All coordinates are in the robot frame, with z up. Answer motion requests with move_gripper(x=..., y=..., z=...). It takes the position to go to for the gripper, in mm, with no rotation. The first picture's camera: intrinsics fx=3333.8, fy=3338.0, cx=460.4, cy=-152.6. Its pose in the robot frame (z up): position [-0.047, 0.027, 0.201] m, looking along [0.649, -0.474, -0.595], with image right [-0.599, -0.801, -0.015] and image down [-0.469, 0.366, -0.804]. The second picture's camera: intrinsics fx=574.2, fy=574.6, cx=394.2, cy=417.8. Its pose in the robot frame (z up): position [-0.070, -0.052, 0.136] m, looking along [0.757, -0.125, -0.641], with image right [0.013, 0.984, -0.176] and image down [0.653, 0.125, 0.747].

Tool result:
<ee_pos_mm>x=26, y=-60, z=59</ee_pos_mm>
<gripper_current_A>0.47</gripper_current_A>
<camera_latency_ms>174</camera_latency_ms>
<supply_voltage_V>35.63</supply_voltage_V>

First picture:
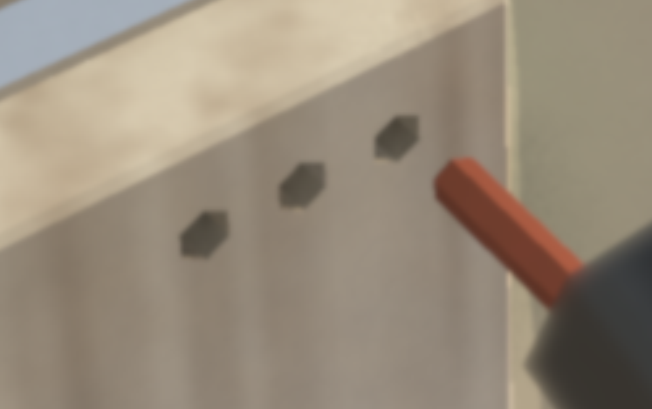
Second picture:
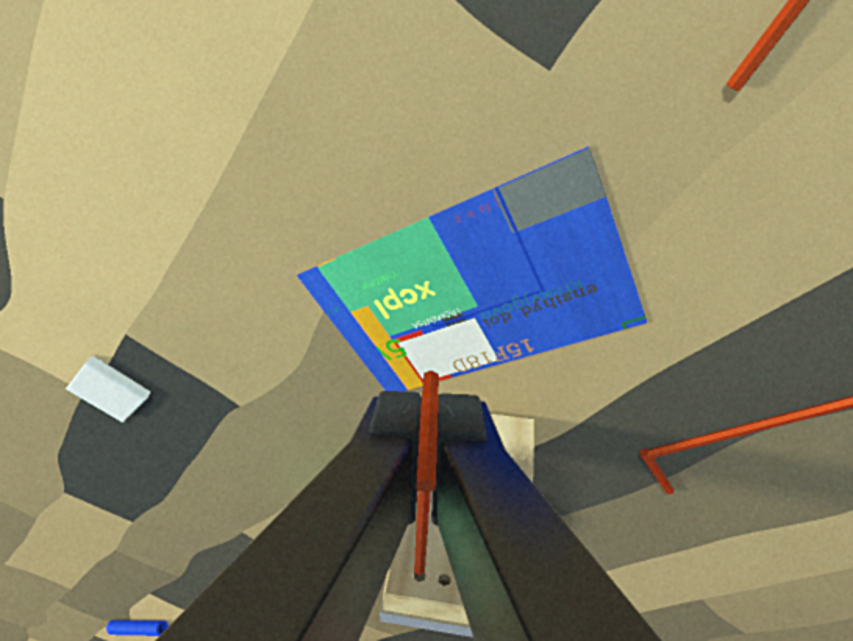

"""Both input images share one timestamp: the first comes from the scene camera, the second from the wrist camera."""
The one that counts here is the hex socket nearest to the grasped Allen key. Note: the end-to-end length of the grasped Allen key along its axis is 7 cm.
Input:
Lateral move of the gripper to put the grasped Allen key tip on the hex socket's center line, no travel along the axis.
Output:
move_gripper(x=26, y=-60, z=58)
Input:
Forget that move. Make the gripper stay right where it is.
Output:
move_gripper(x=26, y=-60, z=59)
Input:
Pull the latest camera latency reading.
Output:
174 ms
